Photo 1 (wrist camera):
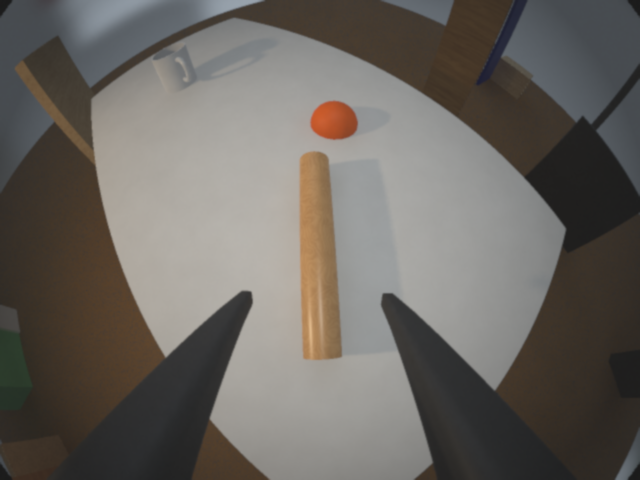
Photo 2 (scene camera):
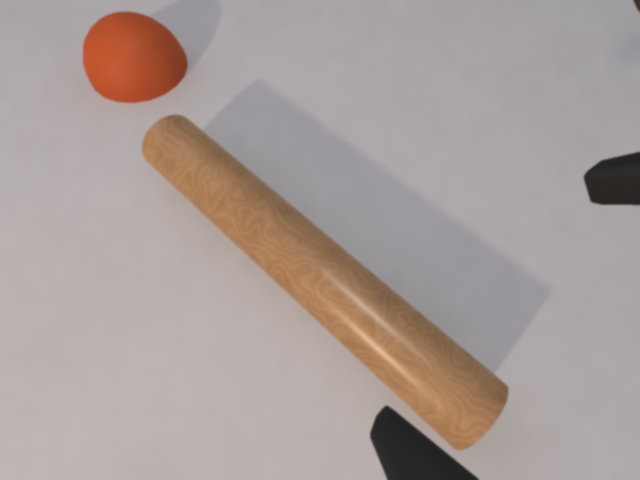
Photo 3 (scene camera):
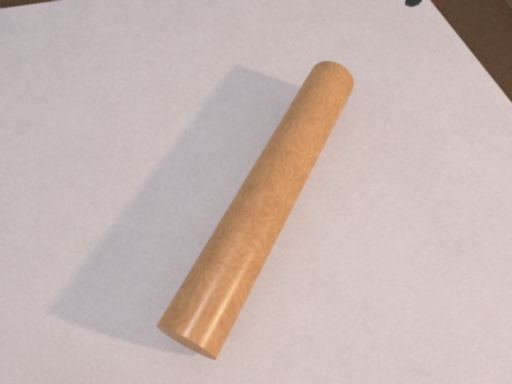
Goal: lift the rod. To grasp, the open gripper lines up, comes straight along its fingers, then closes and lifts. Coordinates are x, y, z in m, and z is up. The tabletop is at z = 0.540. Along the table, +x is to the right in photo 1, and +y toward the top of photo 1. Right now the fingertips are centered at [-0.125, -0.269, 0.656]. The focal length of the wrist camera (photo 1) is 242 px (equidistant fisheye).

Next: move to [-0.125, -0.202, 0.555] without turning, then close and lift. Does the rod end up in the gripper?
Yes.
